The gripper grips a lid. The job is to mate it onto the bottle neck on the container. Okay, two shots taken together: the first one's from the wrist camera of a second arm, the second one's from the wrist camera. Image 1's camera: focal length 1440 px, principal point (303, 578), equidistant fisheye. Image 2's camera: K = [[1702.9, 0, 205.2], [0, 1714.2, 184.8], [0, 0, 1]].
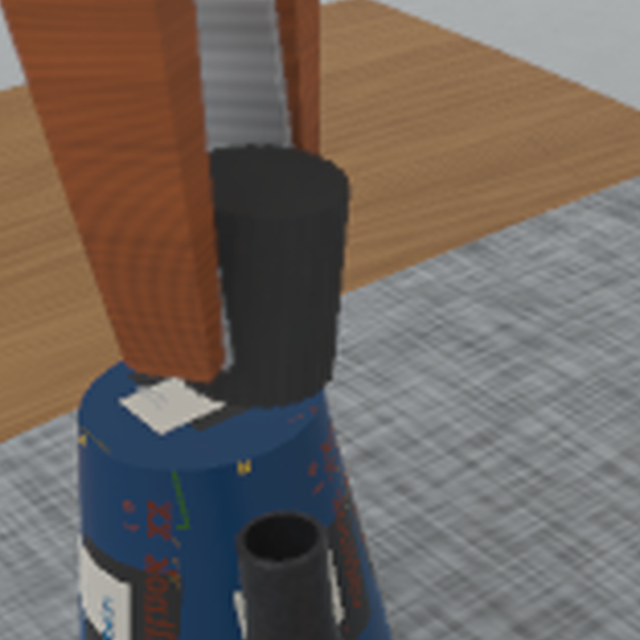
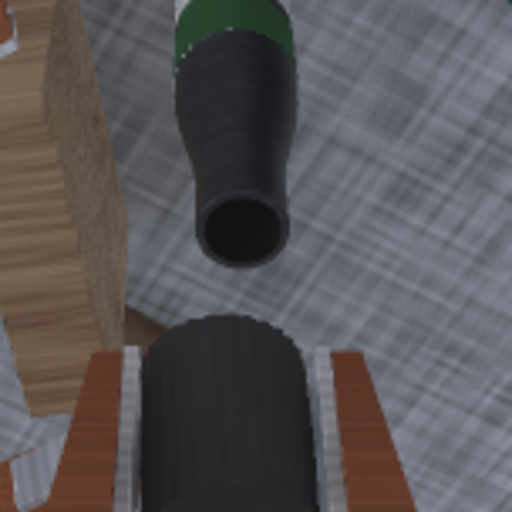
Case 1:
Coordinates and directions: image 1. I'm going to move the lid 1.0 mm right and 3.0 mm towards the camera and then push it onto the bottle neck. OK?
No. That move goes the wrong way. Tilt the lid's tail end 8° left and 2° away from the camera, pivoting on its leading end. Shift the lid 1.0 mm right and 3.0 mm away from the camera. Then guide it straight on.
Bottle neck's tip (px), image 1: (281, 537)
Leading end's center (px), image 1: (253, 363)
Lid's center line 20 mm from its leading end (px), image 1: (261, 213)
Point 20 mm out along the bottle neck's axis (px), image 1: (267, 410)
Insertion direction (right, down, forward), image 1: [0.08, 0.77, 0.64]
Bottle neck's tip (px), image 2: (242, 231)
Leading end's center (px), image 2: (222, 374)
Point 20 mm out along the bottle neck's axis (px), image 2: (247, 324)
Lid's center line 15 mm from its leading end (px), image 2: (228, 475)
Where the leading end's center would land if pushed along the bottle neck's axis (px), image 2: (218, 234)
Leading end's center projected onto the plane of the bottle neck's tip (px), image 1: (275, 552)
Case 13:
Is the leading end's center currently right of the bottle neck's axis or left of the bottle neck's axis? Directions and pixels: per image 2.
Left
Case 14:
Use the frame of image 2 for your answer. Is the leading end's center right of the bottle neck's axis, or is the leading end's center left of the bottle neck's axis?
Left
